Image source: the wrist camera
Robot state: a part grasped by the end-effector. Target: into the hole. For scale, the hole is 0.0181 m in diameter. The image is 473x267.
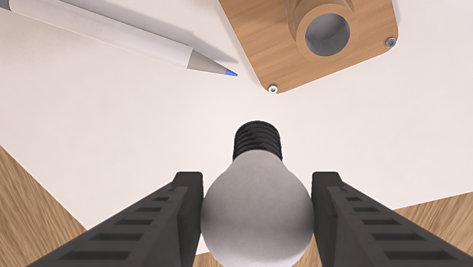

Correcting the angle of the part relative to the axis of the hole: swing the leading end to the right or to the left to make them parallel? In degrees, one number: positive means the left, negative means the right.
0

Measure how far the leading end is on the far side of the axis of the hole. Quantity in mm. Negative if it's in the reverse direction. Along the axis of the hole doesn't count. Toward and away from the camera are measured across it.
16.7

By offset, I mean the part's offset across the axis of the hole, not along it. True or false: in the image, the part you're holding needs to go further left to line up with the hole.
False

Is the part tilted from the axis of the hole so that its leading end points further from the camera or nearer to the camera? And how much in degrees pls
0°
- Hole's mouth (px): (327, 35)
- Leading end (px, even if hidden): (257, 138)
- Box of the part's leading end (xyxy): [236, 120, 278, 154]
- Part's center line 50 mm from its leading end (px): (257, 259)
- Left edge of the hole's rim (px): (305, 40)
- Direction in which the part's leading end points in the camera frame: [0.00, -0.61, 0.79]
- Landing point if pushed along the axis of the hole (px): (257, 86)
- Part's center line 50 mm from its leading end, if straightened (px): (257, 259)
